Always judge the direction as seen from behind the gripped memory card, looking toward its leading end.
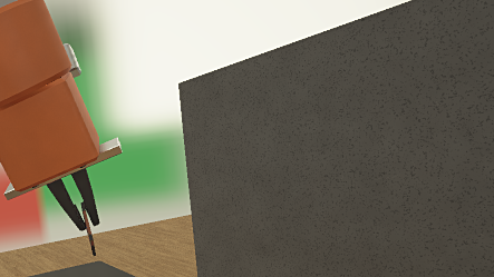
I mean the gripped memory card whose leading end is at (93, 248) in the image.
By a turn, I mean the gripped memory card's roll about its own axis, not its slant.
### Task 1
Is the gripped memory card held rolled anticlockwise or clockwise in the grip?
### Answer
Anticlockwise
